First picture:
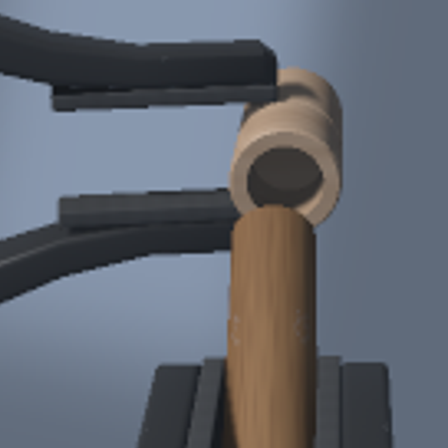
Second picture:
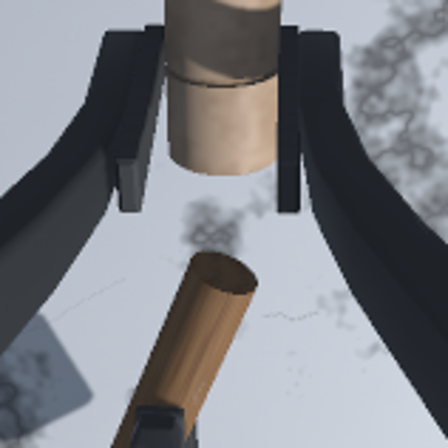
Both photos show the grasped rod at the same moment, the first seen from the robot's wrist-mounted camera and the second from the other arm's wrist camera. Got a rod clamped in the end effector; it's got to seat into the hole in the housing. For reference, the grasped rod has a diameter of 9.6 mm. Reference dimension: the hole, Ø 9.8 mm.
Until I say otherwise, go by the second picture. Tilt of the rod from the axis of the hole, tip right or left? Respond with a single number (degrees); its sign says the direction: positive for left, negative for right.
-21
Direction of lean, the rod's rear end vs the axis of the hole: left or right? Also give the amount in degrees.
Left, 21°
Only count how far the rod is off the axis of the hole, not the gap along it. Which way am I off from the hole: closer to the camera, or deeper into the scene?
Closer to the camera.
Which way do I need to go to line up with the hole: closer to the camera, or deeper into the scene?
Deeper into the scene.
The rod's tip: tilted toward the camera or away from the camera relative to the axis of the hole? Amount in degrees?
Toward, 3°
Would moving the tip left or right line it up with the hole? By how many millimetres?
Right, 0.4 mm
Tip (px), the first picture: (273, 236)
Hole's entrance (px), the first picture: (285, 183)
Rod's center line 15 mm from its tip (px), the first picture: (272, 332)
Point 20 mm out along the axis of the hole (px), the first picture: (278, 243)
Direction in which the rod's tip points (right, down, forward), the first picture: [-0.03, -0.68, 0.73]
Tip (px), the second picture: (224, 272)
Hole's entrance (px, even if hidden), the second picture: (224, 153)
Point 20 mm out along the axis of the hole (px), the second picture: (227, 288)
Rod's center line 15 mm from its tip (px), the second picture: (186, 356)
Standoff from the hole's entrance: 17.1 mm
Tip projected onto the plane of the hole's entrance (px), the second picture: (221, 155)
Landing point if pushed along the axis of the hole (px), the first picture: (280, 185)
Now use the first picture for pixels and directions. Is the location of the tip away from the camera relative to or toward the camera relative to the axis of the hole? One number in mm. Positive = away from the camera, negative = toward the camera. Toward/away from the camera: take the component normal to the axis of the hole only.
+0.4
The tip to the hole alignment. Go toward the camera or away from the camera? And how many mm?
Toward, 0.4 mm
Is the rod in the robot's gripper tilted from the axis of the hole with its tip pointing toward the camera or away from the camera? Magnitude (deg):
Toward, 21°
